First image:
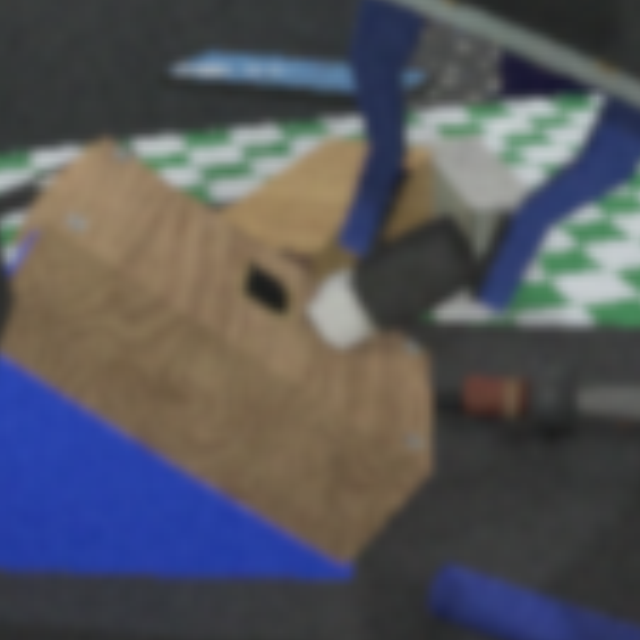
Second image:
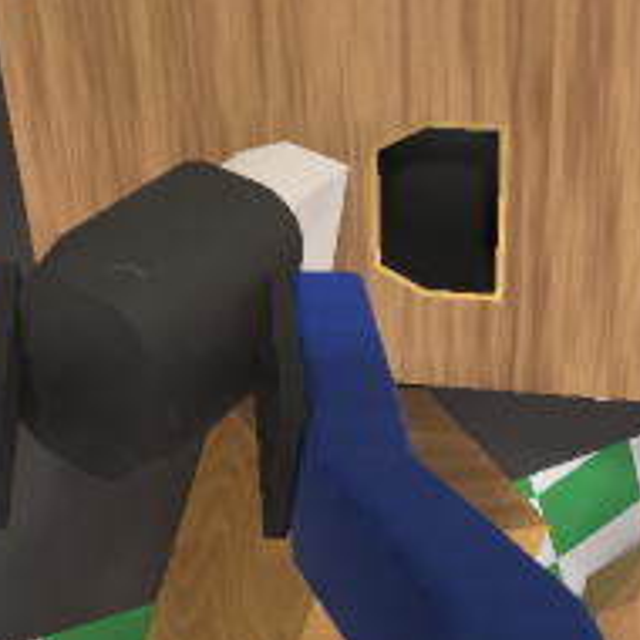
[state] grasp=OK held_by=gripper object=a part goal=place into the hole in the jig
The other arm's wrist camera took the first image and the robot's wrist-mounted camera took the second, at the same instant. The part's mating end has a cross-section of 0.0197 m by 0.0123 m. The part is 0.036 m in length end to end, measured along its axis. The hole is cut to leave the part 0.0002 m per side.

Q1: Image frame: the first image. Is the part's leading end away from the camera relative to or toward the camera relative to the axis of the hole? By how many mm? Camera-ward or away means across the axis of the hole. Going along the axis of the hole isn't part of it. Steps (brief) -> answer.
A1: The first image: tip at (331, 317), hole at (267, 290)
The second image: tip at (286, 227), hole at (438, 212)
Let g be the gap along the axis, d the offset away from the first image's camera, and s the offset to the right in the first image
s ≈ 15.4 mm
In the first image it looks 4.0 mm out along the axis: 0.92 g + 0.39 d - 0.01 s = 4.0
In the second image it looks 4.4 mm out along the axis: 0.52 g + 0.85 d - 0.05 s = 4.4
Solving: g = 2.6 mm, d = 4.5 mm
=> Away, 4.5 mm

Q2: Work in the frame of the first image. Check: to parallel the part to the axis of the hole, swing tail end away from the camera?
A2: Yes

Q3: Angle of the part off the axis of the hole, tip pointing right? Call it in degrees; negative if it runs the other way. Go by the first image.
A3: -21

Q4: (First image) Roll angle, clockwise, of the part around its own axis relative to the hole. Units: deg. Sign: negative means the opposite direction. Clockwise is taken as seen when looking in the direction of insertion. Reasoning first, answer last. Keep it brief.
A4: Across its tip, its midline runs from (316, 295) to (345, 338)
Matched to the hole, that would run from (315, 297) to (346, 337)
So it's rolled about 9° clockwise
=> 9

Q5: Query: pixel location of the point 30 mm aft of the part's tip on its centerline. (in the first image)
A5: (440, 258)

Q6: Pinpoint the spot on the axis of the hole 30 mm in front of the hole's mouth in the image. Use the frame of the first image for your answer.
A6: (343, 191)

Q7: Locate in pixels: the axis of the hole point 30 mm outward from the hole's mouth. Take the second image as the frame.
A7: (406, 389)

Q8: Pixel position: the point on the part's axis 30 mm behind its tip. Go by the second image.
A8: (114, 352)

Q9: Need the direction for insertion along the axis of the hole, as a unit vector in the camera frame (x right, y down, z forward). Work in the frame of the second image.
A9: [0.28, -0.59, 0.76]

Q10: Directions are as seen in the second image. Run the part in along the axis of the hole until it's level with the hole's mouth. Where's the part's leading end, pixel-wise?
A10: (290, 214)

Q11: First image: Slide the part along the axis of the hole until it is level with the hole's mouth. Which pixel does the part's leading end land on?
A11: (324, 325)

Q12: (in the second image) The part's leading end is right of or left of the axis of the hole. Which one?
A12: Left

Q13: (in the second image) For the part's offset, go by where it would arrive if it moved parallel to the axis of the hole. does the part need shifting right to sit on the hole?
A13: yes

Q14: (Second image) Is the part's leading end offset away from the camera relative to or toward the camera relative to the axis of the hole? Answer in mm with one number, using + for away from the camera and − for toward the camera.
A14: 5.0

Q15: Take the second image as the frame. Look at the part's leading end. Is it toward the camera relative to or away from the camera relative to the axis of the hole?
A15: Away
